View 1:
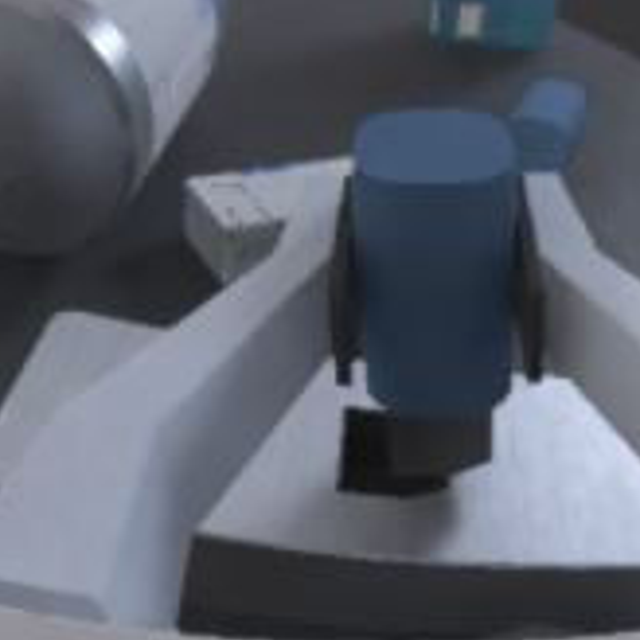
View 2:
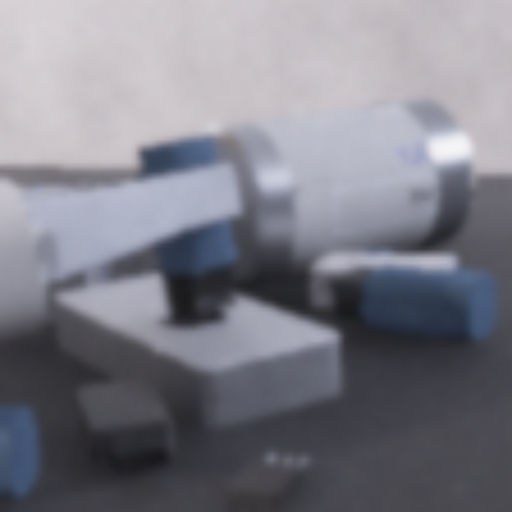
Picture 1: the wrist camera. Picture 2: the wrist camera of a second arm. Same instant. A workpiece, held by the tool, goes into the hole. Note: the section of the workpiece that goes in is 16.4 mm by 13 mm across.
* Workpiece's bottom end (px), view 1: [441, 433]
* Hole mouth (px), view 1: [394, 452]
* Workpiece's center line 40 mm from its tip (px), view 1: [433, 179]
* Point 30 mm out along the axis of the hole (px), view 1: [417, 270]
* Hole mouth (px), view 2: [195, 319]
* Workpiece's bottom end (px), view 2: [206, 309]
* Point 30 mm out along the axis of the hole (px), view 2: [186, 208]
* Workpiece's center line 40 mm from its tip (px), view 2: [176, 157]
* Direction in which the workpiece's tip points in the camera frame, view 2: [0.19, 0.97, 0.18]
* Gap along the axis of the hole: 3.9 mm
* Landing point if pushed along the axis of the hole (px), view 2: [208, 323]
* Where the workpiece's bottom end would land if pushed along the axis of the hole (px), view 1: [438, 454]
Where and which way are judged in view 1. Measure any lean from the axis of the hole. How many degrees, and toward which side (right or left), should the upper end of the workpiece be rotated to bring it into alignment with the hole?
7.9° to the right
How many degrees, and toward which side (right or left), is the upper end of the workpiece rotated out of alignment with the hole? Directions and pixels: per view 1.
7.9° to the left
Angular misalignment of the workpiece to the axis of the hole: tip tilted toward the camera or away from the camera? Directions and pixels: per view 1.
Away
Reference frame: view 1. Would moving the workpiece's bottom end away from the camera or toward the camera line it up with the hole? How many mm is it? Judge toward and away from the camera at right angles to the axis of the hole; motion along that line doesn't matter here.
Toward, 1.1 mm
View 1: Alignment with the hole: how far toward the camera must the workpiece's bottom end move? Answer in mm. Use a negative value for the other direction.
+1.1
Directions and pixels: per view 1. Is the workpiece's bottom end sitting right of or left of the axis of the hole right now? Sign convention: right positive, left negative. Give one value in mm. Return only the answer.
+5.8
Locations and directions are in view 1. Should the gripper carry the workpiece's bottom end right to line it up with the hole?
No
